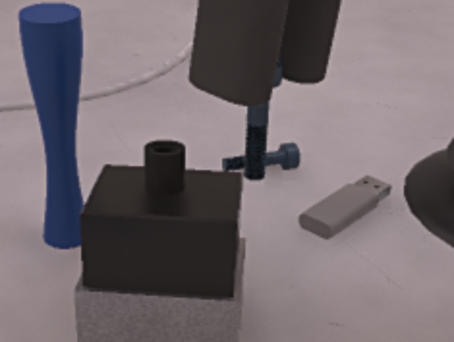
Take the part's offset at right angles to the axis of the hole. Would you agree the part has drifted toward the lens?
Yes
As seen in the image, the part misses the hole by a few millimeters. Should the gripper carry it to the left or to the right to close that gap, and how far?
To the left, 25.8 mm
